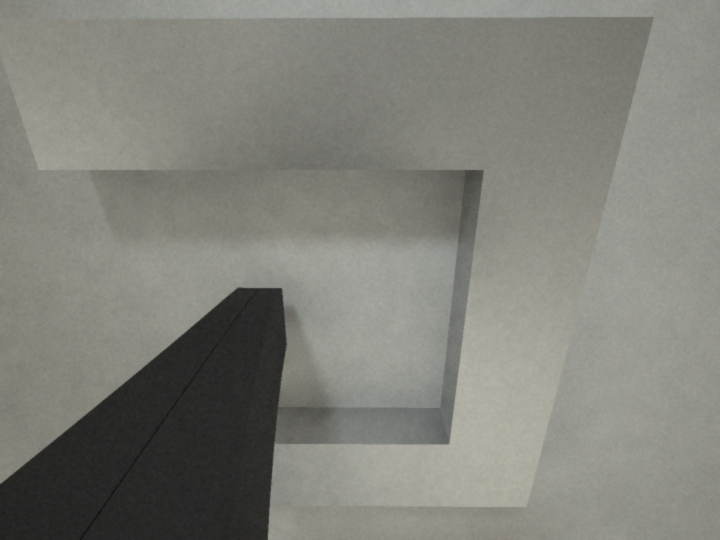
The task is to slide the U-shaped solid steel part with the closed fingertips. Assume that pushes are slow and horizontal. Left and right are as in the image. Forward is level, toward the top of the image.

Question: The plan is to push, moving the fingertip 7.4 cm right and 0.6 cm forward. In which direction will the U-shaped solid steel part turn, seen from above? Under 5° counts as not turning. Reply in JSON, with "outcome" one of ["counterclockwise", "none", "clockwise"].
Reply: {"outcome": "none"}

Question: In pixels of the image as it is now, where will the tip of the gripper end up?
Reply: (532, 295)

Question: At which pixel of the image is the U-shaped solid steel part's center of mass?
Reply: (375, 314)

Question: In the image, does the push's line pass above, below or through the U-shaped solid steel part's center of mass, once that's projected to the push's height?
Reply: Through it
